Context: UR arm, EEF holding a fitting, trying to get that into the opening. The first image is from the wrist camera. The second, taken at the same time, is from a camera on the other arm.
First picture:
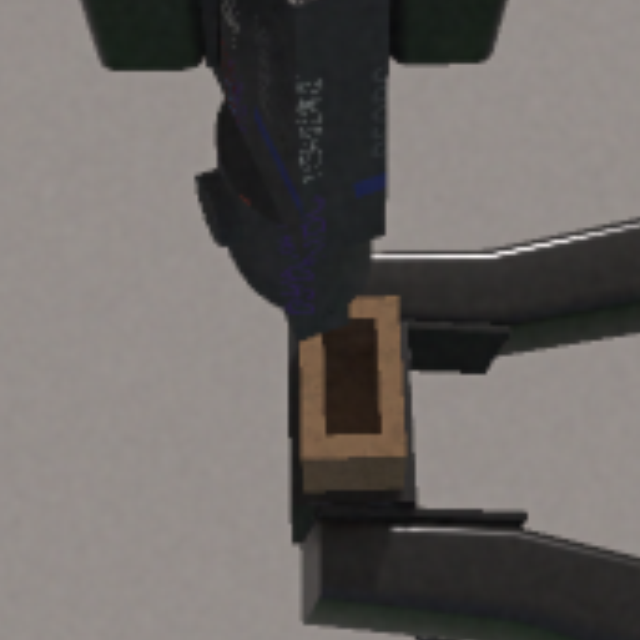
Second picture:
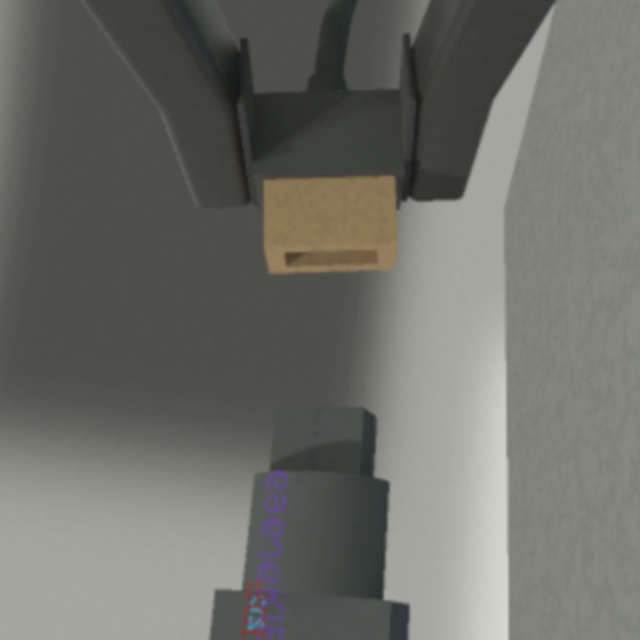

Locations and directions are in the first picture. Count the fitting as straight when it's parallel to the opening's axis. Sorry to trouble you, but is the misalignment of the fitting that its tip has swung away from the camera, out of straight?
No

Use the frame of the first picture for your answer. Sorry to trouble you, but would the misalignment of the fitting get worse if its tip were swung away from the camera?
No

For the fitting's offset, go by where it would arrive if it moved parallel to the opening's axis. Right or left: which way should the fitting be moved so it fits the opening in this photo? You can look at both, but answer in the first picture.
right

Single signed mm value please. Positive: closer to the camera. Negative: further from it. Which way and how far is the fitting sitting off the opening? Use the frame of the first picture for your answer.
-1

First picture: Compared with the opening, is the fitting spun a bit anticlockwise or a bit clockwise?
anticlockwise
